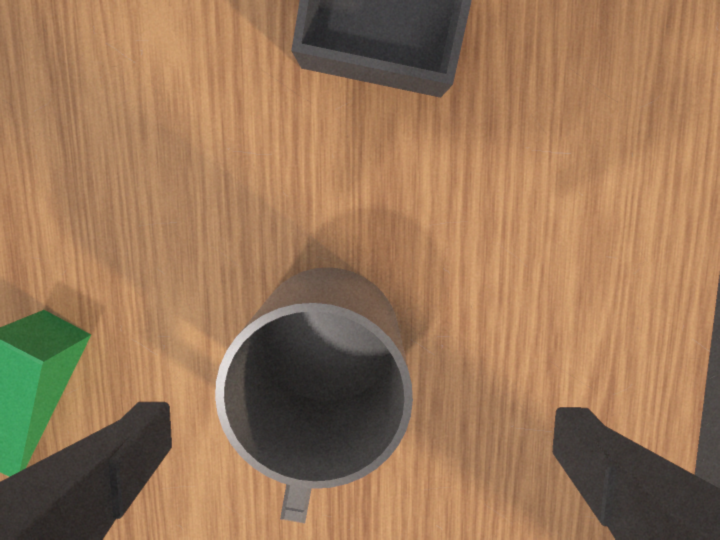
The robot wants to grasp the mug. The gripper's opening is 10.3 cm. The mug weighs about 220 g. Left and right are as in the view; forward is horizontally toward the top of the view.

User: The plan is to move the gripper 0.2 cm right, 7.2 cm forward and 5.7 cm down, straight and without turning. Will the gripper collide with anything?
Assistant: No

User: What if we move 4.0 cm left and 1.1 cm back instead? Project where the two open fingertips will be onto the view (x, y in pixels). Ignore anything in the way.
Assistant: (28, 462) and (402, 467)

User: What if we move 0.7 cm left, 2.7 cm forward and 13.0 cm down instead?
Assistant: (249, 255) and (449, 257)
